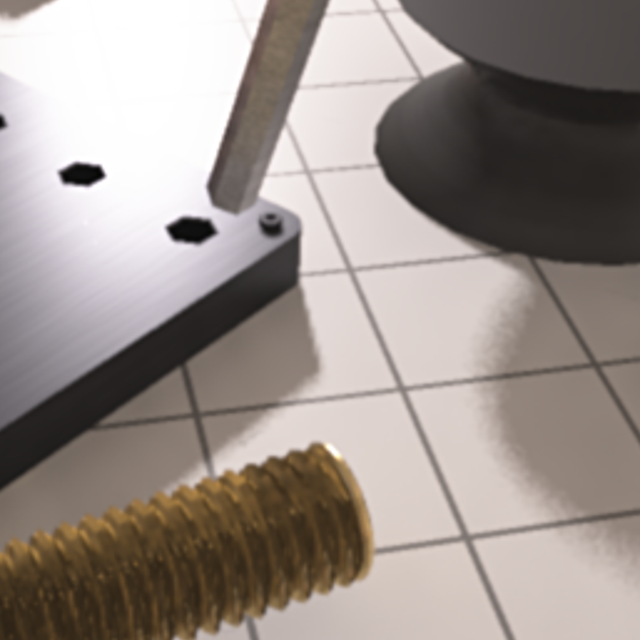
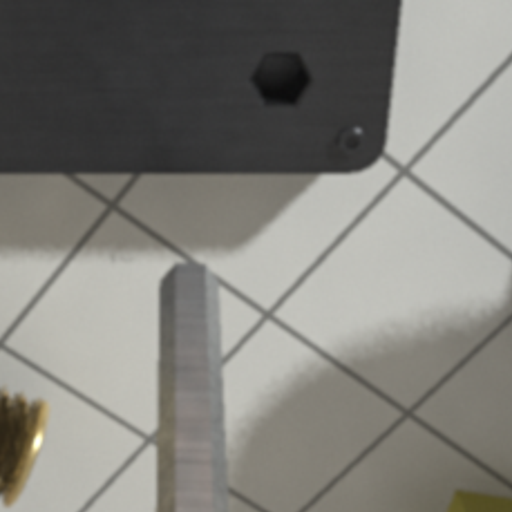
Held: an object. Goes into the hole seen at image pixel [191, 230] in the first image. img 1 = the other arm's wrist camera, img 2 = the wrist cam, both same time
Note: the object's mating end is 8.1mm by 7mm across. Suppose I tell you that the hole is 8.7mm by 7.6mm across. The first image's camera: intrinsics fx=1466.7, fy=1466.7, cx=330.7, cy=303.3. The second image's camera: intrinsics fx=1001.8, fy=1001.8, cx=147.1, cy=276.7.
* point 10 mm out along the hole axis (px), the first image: (190, 181)
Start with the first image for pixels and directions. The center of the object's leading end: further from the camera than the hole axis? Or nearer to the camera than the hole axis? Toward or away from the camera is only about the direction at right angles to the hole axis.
nearer
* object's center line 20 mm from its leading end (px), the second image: (190, 396)
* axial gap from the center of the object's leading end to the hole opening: 22.2 mm
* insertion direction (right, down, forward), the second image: [0.01, -0.46, 0.89]
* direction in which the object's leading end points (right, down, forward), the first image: [-0.29, 0.62, 0.73]
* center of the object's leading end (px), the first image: (229, 198)
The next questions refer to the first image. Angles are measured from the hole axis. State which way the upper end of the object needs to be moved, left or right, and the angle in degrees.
Left, 13 degrees
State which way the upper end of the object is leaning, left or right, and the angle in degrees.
Right, 13 degrees
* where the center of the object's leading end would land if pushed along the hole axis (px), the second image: (185, 213)
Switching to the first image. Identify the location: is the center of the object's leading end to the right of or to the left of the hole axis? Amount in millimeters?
6.2 mm right
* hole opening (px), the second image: (281, 82)
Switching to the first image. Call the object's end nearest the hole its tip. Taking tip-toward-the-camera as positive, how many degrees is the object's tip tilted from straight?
-13 degrees
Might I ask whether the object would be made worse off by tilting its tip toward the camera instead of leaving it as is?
No
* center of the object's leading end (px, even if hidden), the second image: (189, 278)
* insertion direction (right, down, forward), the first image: [-0.05, 0.80, 0.60]
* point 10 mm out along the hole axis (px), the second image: (289, 102)
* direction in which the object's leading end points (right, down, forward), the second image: [0.02, -0.72, 0.70]
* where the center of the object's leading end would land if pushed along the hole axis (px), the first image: (228, 314)
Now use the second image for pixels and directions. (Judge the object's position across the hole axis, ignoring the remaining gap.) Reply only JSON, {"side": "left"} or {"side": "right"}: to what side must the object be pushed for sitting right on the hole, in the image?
{"side": "right"}
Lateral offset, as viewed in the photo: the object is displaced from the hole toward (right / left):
Left
